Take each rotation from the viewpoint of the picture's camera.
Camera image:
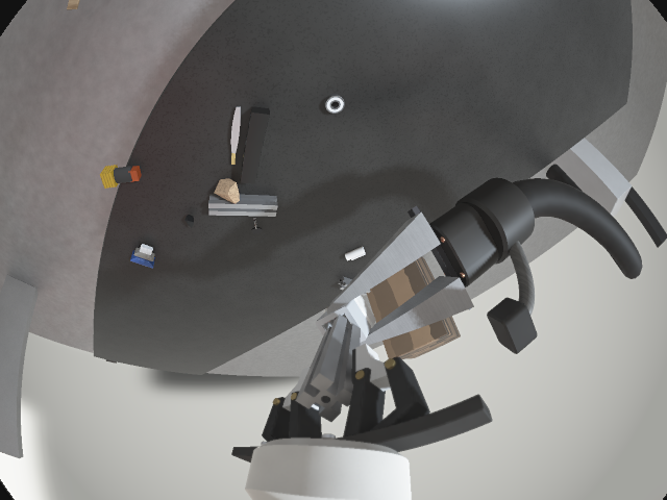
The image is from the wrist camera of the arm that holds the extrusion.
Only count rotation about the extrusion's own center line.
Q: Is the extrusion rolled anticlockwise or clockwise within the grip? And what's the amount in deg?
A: 22° anticlockwise

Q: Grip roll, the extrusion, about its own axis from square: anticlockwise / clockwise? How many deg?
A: 22° anticlockwise

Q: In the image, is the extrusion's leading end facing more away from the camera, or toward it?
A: Away
